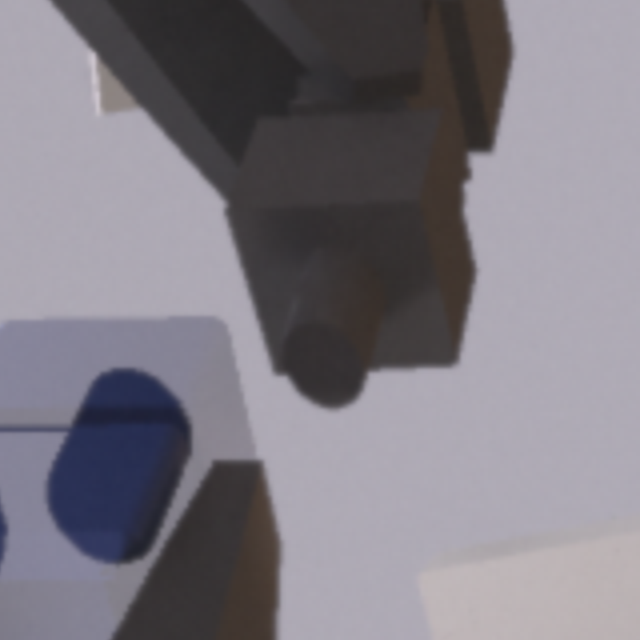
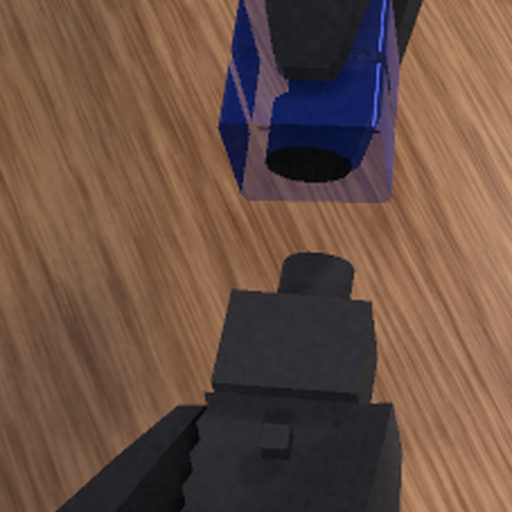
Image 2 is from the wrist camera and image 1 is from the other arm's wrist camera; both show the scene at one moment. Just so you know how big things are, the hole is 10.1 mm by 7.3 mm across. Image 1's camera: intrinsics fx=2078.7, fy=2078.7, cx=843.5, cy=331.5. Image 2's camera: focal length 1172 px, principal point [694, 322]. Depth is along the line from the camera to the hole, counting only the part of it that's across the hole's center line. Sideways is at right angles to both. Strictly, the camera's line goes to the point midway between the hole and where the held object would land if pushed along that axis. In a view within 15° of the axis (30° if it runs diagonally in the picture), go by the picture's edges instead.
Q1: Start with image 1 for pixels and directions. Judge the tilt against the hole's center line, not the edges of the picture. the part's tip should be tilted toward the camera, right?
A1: yes
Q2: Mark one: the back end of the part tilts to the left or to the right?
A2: left
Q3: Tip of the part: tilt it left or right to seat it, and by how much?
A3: Left by 1.7°
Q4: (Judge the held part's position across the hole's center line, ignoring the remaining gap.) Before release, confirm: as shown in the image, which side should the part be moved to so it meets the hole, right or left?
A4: Left
